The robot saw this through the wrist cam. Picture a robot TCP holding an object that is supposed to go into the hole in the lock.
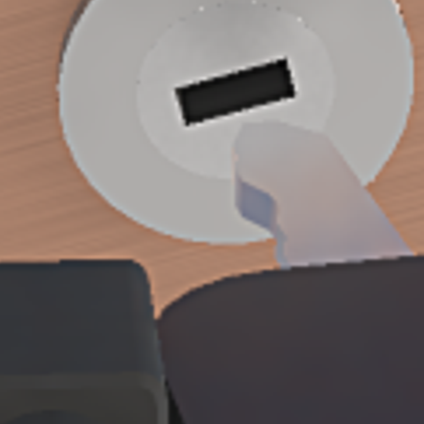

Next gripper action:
Tilt the object's back end 9° left and 4° away from the camera, pivoting on its leading end. Twist it 15° counterclockwise, as seen from its back end. Shift the object 0.9 mm left. Then push it straight in.
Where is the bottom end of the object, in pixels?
(259, 139)
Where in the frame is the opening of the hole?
(235, 92)
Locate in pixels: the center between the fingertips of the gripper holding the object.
(405, 361)
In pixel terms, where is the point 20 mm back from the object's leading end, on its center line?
(347, 275)
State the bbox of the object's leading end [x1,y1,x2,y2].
[242, 120, 275, 158]
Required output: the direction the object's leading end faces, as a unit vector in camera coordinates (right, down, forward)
[-0.10, -0.45, 0.89]
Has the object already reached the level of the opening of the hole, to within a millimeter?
no
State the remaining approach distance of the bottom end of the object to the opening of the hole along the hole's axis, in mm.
7.0 mm
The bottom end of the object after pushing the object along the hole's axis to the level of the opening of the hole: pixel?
(248, 88)
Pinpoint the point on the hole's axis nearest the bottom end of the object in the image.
(244, 143)
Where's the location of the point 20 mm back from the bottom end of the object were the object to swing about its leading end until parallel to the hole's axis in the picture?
(293, 311)
